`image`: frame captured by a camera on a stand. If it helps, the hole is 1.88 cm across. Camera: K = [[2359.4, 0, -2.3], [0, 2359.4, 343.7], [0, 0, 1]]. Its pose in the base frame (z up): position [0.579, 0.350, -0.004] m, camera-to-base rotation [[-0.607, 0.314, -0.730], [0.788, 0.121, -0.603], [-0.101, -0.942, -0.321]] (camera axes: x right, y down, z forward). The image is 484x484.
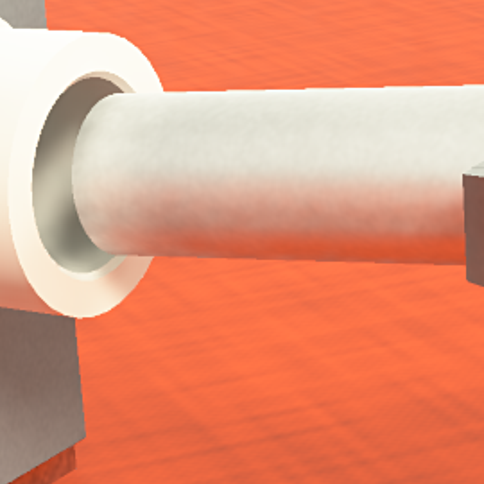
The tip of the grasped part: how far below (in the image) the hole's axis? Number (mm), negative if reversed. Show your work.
Tip at (120, 174), hole at (95, 176)
Gap along the axis ≈ 1.9 mm
Pushed straight in, it lands at (104, 172)
Its miss has a component of 4.2 px up in the image
Scale that way ≈ 10.48 px/mm
Offset = 4.2 / 10.48 = 0.4 mm
Answer: -0.4

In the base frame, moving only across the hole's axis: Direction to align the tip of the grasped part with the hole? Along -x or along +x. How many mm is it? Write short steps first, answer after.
Move down in the image ≈ 0.4 mm, along [0.31, 0.00, -0.95]
Move farther from the camera ≈ -1.5 mm, along [-0.95, 0.00, -0.31]
x: 0.4 × 0.31 + -1.5 × -0.95 = 1.5 mm
Answer: +x, 1.5 mm

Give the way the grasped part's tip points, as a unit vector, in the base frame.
[0.00, -1.00, -0.08]

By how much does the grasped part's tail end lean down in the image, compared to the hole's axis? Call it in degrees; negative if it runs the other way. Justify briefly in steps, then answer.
Tip at (120, 174)
30 mm back along its center line: (398, 175)
If it were straight, that would be at (400, 201)
The difference has a component of 25.2 px up in the image
At about 11.46 px/mm, that's 25.2 / 11.46 = 2.2 mm
Its tail end leans asin(2.2 / 30) = 4° that way, so its tip points down in the image
Answer: -4

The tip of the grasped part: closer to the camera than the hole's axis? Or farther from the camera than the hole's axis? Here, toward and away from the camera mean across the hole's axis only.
Farther

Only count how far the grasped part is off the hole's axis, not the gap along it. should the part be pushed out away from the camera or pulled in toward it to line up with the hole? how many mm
pulled in toward the camera, 1.5 mm

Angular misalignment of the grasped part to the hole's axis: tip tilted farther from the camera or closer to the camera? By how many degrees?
Farther, 1°

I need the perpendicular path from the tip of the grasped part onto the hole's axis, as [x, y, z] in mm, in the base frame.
[1.5, 0.0, 0.1]
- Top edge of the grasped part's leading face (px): (123, 93)
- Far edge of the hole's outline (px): (149, 181)
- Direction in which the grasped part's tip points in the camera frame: [-0.78, -0.05, 0.63]
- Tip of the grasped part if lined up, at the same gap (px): (111, 177)
